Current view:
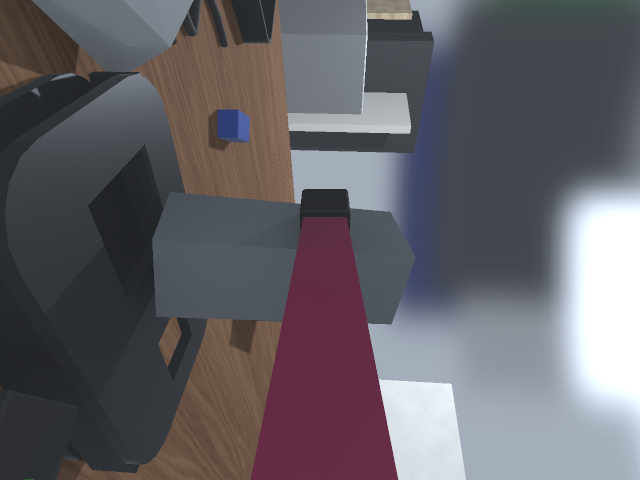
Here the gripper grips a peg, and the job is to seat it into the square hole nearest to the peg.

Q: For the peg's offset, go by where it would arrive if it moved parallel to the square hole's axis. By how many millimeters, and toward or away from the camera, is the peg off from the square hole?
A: 6.9 mm away from the camera.
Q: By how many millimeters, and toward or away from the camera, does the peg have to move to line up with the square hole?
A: 6.9 mm toward the camera.
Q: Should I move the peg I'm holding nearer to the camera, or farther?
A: I should move it nearer.
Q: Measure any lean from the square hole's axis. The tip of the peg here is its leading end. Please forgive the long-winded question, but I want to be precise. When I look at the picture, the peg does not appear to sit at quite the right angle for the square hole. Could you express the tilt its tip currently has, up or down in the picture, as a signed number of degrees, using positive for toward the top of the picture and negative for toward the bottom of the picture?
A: +2°
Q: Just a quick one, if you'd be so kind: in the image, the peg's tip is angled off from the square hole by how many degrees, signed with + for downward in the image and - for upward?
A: -2°
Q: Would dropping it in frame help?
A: No
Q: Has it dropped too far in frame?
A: Yes
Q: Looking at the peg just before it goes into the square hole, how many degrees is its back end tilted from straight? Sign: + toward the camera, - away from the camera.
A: -15°
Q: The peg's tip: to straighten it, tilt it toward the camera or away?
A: Away, by 15°.
